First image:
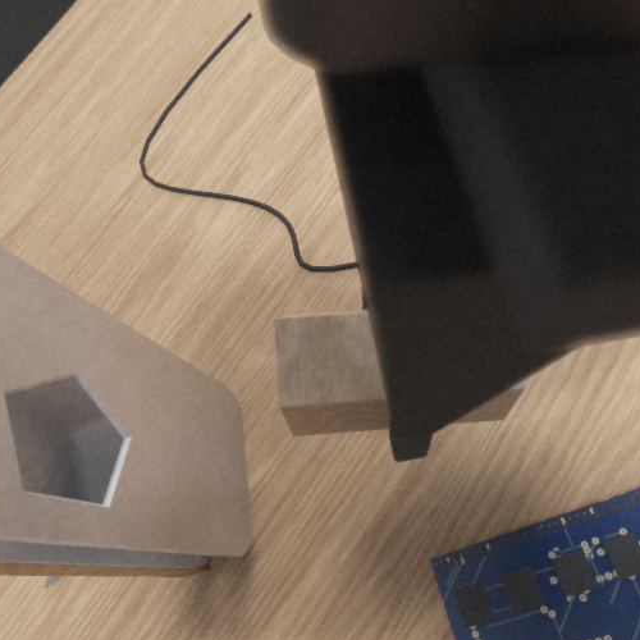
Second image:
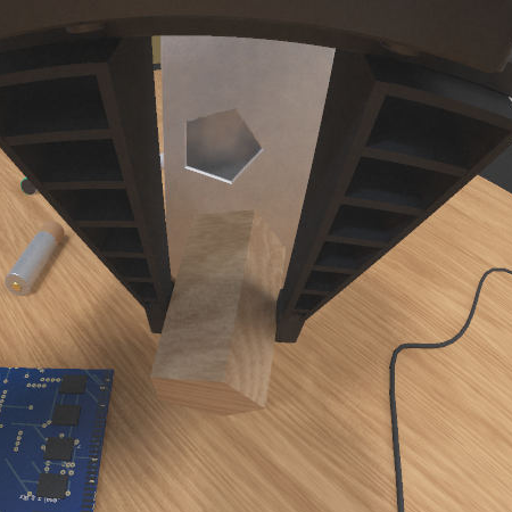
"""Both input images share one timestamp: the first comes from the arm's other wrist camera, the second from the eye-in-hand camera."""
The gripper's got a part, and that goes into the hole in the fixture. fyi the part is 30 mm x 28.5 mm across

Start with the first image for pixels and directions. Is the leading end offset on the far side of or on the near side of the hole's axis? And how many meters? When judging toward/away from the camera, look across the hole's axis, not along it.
0.0170 m to the far side

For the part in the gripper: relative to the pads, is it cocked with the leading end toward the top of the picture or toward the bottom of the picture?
Up

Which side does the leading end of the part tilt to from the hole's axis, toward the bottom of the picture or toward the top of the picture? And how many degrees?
15° up

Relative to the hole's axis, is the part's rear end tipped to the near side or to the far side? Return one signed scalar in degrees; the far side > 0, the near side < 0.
+12
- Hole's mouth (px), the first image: (74, 439)
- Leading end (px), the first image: (286, 371)
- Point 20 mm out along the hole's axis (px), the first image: (152, 412)
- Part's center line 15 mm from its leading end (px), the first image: (350, 367)
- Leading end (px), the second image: (235, 240)
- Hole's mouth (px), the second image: (220, 146)
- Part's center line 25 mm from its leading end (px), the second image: (222, 308)
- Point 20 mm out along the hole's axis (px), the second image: (216, 165)
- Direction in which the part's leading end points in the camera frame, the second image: [0.18, -0.89, 0.42]
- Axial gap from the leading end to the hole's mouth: 0.0444 m
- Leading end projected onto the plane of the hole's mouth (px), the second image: (238, 182)
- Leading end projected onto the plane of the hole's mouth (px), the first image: (128, 425)
